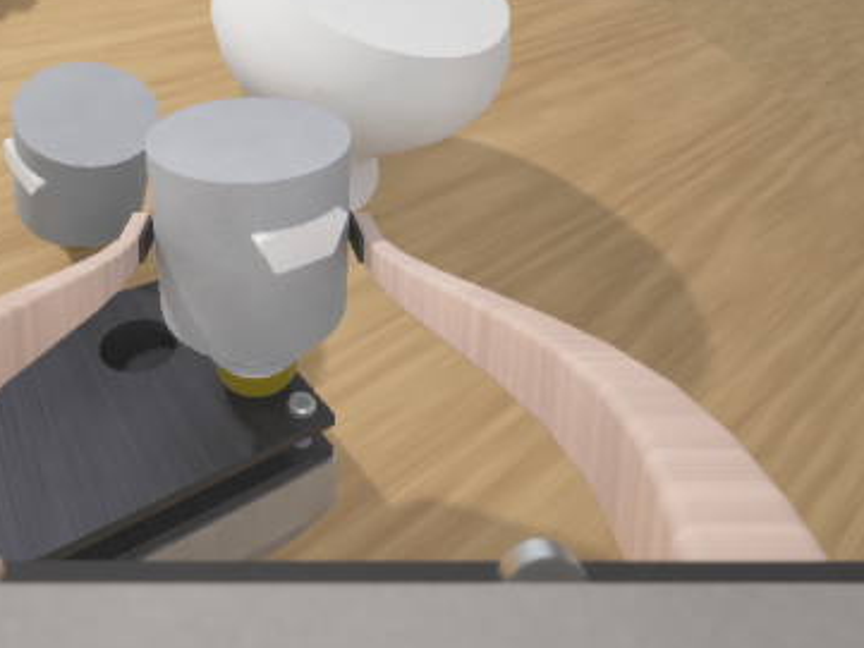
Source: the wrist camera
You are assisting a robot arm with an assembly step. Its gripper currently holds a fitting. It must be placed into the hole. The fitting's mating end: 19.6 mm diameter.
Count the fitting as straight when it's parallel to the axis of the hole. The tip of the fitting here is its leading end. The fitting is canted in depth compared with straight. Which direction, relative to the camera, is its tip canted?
Away from the camera
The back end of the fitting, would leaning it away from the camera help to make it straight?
Yes
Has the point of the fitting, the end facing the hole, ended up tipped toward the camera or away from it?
Away from it
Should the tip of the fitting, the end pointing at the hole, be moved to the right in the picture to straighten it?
No
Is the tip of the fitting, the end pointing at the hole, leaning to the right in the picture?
Yes
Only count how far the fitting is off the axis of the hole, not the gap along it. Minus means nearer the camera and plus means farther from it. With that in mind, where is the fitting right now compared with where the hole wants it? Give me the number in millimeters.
-13.4 mm
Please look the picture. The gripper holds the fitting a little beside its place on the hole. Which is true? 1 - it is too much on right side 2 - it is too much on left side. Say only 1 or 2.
1
